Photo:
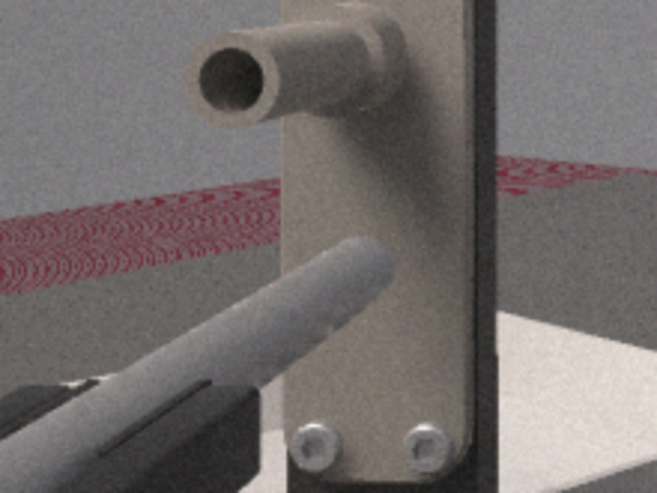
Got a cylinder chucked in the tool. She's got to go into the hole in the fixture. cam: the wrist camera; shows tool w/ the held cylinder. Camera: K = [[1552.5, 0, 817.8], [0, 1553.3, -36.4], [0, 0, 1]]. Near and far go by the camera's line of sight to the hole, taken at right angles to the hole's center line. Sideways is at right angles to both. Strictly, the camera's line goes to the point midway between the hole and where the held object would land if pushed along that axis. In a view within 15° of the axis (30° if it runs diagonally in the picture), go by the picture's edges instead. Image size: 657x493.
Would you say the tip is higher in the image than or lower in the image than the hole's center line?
Lower
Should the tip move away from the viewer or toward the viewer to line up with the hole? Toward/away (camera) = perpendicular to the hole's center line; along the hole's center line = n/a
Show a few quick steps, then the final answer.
Tip at [361, 270], hole at [231, 80]
Gap along the axis ≈ 12.0 mm
Pushed straight in, it lands at [398, 247]
Its miss has a component of 98.8 px toward the viewer
Scale that way ≈ 8.94 px/mm
Offset = 98.8 / 8.94 = 11.1 mm
Answer: Away
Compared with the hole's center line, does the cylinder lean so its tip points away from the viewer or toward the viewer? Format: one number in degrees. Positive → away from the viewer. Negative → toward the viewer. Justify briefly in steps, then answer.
If it were straight, the cylinder would be seen about 22° from end-on
It's seen about 20° from end-on
Its tail end leans 22 - 20 = 2° toward the viewer, so its tip points away from the viewer
Answer: 2
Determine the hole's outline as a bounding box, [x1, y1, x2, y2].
[199, 47, 263, 113]
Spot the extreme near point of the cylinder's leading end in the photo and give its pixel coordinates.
[393, 258]
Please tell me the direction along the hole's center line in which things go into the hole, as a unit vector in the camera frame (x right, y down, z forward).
[0.05, -0.01, 1.00]
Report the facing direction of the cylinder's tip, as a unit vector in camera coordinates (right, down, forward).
[0.00, 0.00, 1.00]
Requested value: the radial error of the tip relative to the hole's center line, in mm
26.1 mm
